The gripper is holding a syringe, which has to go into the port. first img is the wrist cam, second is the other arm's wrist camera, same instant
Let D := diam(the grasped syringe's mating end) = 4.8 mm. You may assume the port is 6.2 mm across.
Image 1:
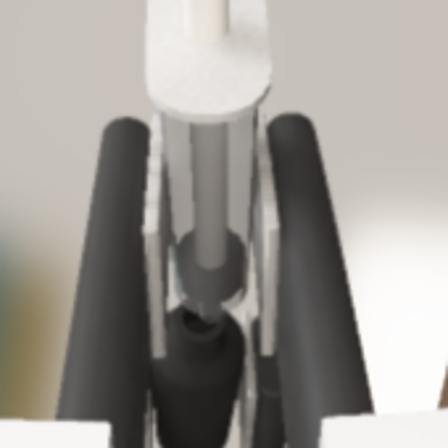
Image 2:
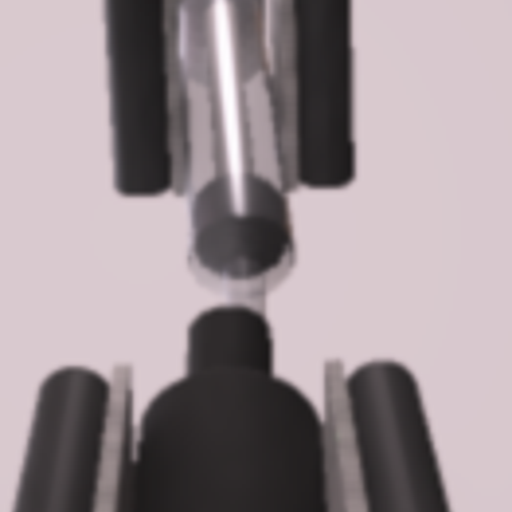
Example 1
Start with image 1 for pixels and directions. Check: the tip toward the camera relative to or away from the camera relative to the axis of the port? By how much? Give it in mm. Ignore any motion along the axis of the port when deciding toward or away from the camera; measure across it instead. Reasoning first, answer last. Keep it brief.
Image 1: tip at (211,313), port at (200,317)
Image 2: tip at (247,323), port at (229,335)
Let g be the gap along the axis, d the offset away from image 1's camera, and s the offset to the right in image 1
s ≈ 1.9 mm
In image 1 it looks 0.9 mm out along the axis: 0.39 g + 0.92 d - 0.01 s = 0.9
In image 2 it looks 1.3 mm out along the axis: 0.71 g - 0.71 d + 0.07 s = 1.3
Solving: g = 1.9 mm, d = 0.2 mm
Answer: Away, 0.2 mm

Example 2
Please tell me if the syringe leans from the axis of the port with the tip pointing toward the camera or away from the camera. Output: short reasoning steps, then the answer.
Tip at (211,313)
50 mm back along its center line: (209,136)
If it were straight, that would be at (225,155)
The difference has a component of 17.9 px away from the camera
At about 6.62 px/mm, that's 17.9 / 6.62 = 2.7 mm
Its rear end leans asin(2.7 / 50) = 3° that way, so its tip points toward the camera
Answer: Toward
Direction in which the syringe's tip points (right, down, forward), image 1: [0.06, 0.68, 0.74]
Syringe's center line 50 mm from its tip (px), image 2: (226,81)
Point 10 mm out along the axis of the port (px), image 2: (229,271)
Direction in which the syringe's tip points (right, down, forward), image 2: [-0.01, 0.60, -0.80]
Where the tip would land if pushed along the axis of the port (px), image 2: (248,335)
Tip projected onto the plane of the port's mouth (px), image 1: (211,317)
